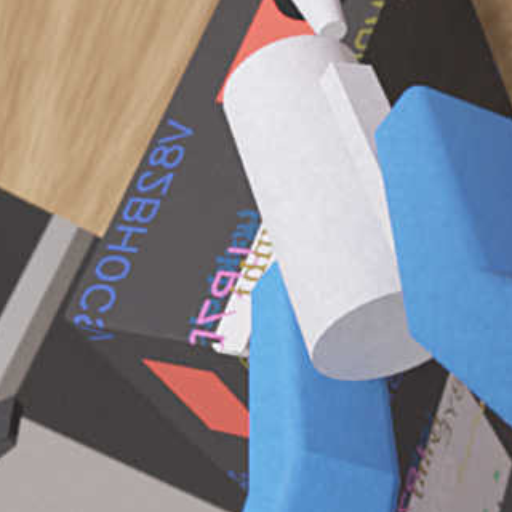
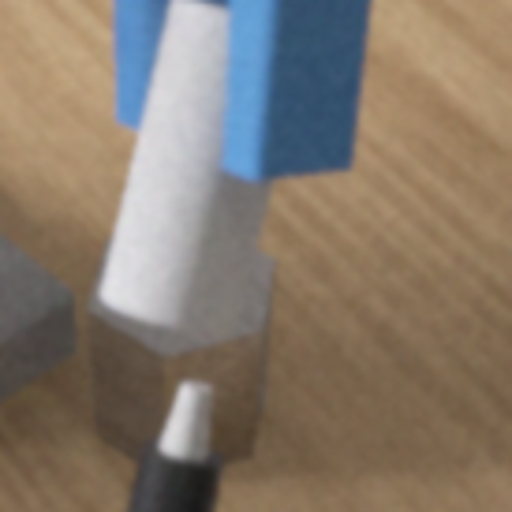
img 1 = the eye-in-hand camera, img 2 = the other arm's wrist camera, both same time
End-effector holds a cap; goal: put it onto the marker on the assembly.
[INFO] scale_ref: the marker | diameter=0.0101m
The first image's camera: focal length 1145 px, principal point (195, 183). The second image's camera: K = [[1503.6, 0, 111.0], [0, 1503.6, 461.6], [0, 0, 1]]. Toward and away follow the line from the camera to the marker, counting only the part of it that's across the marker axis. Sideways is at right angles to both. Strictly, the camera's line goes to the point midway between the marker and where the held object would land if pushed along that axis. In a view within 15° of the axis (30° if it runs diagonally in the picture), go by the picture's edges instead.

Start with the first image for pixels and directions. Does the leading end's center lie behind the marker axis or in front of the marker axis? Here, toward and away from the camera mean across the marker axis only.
in front
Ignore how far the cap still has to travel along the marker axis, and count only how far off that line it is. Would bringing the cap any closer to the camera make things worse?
Yes
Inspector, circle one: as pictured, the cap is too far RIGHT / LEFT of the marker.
Left
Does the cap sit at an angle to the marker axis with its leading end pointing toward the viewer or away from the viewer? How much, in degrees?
toward, 3.1°
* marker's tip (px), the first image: (332, 31)
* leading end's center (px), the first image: (290, 85)
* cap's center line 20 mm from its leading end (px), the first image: (353, 242)
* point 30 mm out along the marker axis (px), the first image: (430, 247)
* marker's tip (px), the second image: (197, 386)
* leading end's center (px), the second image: (167, 313)
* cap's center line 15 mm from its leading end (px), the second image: (204, 168)
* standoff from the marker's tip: 8 mm
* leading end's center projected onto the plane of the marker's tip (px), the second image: (152, 388)
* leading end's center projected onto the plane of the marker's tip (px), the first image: (270, 34)
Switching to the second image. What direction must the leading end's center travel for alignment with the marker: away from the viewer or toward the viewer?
away
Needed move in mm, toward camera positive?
-5 mm
